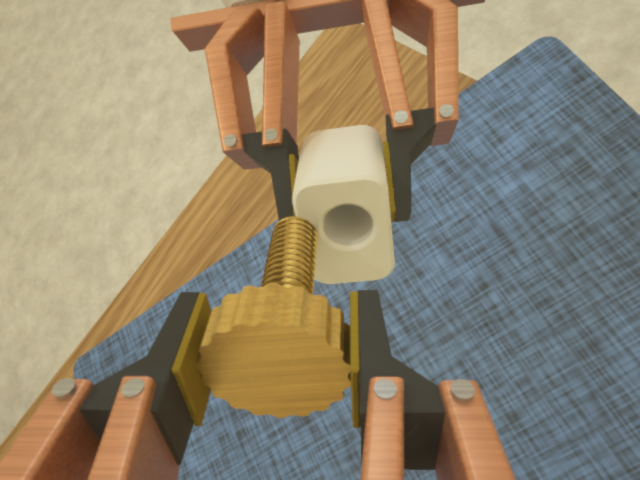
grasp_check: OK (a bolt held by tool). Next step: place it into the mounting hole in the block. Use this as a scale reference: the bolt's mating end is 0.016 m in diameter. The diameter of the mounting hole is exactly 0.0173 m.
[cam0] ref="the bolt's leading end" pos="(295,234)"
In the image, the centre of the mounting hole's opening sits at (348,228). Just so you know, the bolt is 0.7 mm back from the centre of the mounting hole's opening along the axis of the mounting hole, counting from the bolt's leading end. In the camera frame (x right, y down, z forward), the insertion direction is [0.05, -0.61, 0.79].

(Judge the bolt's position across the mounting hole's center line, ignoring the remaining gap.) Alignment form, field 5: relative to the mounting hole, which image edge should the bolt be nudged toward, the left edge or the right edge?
Right edge
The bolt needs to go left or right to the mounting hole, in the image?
Right
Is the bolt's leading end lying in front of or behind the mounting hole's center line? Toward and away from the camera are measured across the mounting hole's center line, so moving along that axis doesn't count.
Behind
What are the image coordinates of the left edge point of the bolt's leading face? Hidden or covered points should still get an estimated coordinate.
(274,232)
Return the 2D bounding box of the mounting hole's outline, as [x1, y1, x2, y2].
[322, 206, 373, 248]
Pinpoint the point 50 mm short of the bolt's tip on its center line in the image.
(277,352)
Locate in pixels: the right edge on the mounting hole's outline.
(373,229)
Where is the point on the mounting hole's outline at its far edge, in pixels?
(345,247)
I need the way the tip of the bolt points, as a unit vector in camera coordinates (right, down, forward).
[0.05, -0.62, 0.78]
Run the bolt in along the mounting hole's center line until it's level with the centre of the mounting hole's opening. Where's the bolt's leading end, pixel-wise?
(295,232)
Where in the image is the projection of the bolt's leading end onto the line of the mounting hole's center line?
(348,229)
